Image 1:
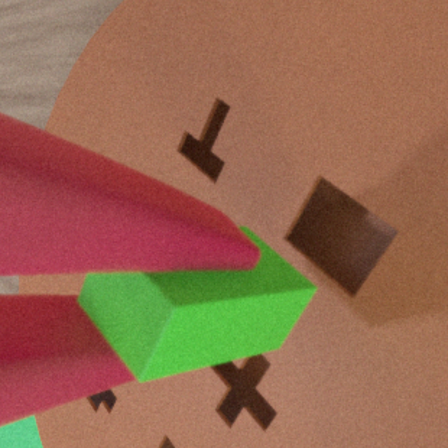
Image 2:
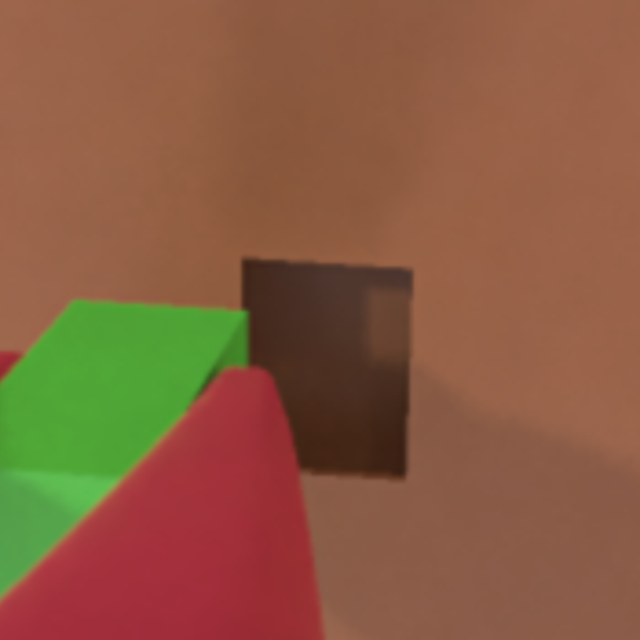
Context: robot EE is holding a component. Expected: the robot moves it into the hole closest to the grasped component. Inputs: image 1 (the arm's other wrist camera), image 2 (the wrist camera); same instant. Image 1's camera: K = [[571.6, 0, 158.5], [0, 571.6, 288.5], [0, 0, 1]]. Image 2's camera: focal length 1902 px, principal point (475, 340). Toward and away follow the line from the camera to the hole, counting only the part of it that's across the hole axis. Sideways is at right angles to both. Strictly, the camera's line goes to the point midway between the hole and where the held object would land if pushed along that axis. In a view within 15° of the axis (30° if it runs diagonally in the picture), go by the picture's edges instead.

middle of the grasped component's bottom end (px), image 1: (263, 286)
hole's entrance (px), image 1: (335, 235)
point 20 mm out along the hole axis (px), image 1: (276, 235)
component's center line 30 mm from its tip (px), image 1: (155, 299)
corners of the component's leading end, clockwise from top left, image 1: (246, 225), (318, 287), (279, 348), (216, 285)
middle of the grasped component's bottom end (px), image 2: (163, 413)
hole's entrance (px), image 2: (325, 371)
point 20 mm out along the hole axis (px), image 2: (290, 442)
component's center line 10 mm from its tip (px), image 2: (135, 456)
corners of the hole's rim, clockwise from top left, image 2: (241, 257), (413, 268), (406, 481), (241, 469)
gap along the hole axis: 15.1 mm
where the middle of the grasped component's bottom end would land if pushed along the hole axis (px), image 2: (198, 362)
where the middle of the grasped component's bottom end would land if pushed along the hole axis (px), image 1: (306, 282)
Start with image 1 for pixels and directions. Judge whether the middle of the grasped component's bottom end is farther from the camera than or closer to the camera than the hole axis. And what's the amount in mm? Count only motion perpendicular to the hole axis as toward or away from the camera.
farther, 8.0 mm
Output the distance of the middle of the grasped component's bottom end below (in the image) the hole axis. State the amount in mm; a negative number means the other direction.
10.2
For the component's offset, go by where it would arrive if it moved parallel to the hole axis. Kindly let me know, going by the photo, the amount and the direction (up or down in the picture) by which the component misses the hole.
Down, 10.2 mm
